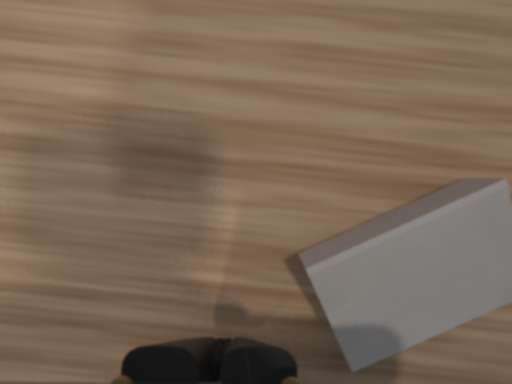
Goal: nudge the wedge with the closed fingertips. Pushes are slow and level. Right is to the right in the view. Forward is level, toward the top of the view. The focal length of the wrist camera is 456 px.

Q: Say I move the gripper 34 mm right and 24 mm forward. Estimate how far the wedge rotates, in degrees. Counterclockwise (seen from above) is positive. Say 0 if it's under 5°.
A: -13

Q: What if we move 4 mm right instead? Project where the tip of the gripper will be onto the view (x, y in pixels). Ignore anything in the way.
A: [238, 346]
